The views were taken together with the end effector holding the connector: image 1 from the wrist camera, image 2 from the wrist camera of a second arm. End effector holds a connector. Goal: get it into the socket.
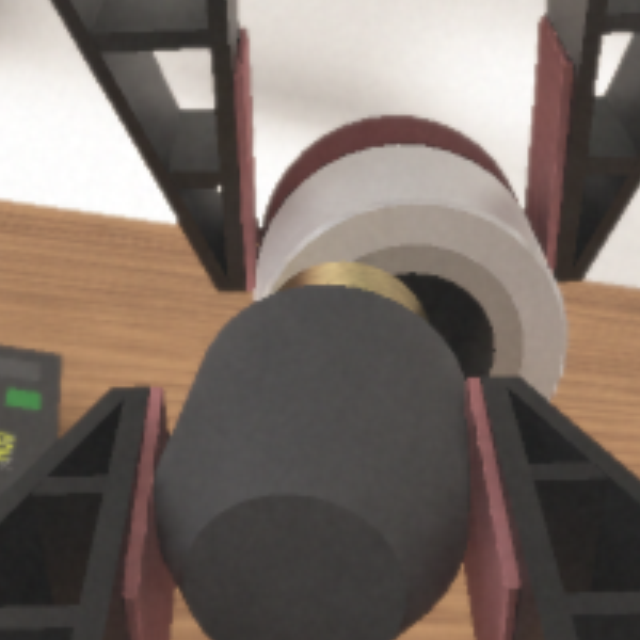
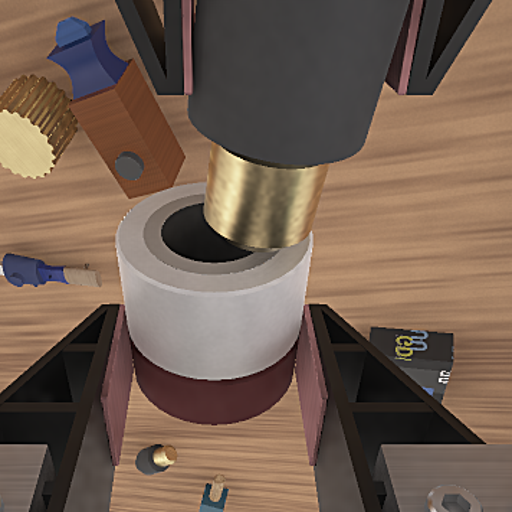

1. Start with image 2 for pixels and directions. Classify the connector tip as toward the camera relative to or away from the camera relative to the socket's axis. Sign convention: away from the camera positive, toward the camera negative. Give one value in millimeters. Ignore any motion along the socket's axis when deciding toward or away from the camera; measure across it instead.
-3
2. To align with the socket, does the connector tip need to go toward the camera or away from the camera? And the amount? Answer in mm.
Away, 3 mm
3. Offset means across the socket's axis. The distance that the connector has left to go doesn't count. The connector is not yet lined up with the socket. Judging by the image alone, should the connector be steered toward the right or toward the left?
Toward the left
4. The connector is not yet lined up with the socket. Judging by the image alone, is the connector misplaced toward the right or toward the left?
Toward the right
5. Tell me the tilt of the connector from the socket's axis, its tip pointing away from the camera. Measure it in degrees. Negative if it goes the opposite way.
-1
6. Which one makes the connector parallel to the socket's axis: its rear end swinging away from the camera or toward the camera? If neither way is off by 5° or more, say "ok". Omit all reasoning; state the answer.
ok
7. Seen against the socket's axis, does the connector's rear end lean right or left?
Right
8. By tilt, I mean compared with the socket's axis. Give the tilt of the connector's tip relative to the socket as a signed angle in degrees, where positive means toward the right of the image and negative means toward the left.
-7°
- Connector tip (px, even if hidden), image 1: (346,332)
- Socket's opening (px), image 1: (409,353)
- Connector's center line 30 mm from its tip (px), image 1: (304,537)
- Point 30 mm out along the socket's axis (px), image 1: (445,554)
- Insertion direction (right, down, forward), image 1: [0.01, -0.51, 0.86]
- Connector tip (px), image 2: (255,229)
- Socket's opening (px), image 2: (214,230)
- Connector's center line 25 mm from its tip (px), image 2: (299,6)
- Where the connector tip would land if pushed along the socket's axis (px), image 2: (254,243)
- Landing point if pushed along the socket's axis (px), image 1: (345,322)
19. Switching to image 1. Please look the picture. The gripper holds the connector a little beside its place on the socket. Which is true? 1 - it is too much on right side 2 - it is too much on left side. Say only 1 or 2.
2
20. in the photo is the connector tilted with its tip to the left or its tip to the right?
right
